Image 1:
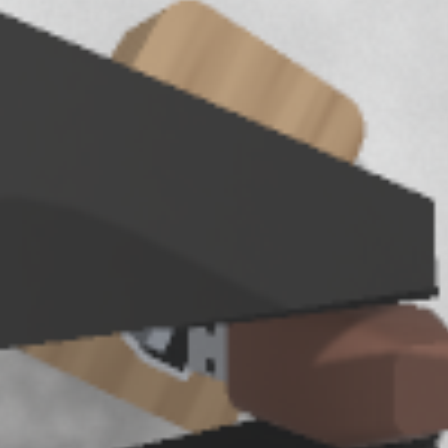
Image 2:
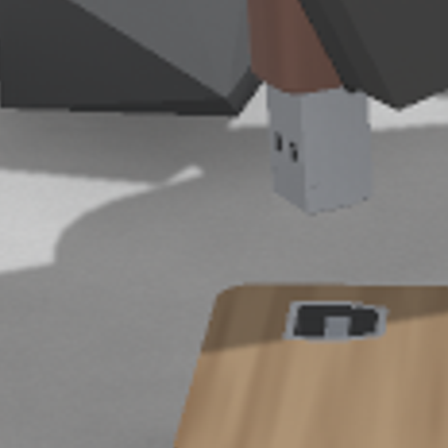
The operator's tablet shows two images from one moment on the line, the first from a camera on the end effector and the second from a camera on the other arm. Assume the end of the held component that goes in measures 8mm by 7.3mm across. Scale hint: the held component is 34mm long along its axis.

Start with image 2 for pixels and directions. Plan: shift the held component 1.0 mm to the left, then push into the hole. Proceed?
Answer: No. That move goes the wrong way. Swing the held component's back end 2.5° to the right, pivoting on its tip. Roll it 28.3° clockwise, as seen from its back end. Shift the held component 1.0 mm to the right. Then guide it straight in.
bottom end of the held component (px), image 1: (220, 337)
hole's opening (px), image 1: (169, 321)
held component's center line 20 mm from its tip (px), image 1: (326, 363)
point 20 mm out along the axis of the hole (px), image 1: (245, 337)
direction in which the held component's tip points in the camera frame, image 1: [-0.54, -0.01, 0.84]
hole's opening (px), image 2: (336, 321)
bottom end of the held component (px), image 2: (325, 197)
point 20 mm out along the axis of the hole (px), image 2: (334, 122)
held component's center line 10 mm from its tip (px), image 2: (319, 96)
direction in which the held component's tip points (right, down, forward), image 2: [0.10, 0.94, 0.33]
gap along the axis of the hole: 12.5 mm
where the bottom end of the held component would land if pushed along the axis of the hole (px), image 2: (326, 320)
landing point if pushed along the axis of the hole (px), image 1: (176, 327)
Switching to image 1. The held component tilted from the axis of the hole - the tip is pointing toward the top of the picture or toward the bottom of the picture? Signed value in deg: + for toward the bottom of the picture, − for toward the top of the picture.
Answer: -0.6
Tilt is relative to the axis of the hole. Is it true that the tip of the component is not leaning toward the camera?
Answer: No
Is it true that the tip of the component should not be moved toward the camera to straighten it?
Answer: Yes
